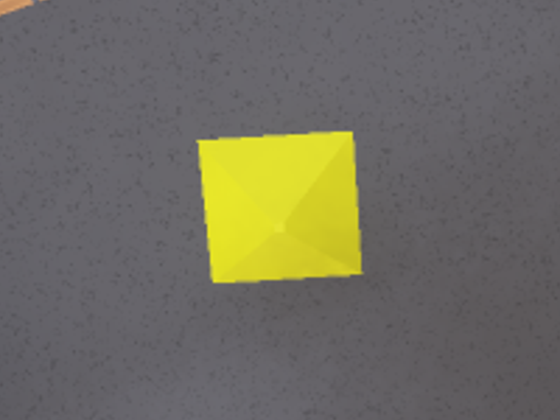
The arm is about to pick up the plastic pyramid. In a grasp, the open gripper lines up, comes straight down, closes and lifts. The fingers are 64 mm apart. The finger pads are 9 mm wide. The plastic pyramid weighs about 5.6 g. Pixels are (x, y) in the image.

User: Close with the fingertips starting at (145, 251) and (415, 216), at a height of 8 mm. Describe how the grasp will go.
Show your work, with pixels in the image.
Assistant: Way in: clear.
The fingers overlap it by 5 mm from their tips.
They meet a corner or a slope.
That's too steep for friction to hold.
Answer: It slips out of the fingers as they lift.
